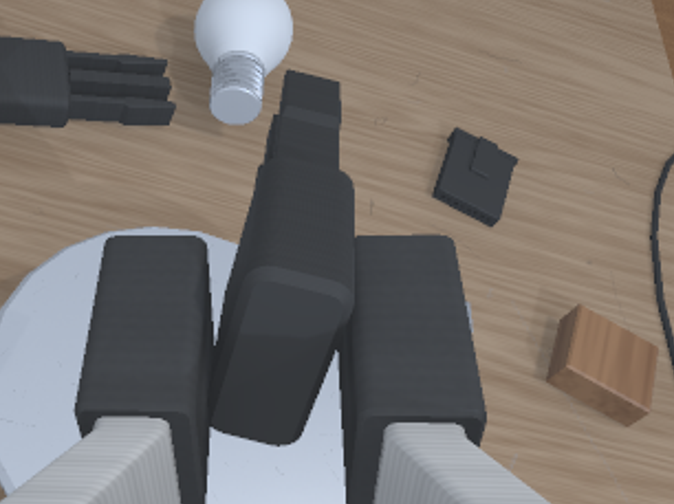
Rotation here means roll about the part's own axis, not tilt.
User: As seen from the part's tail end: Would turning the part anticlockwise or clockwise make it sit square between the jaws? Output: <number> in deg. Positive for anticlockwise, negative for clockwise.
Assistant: 14
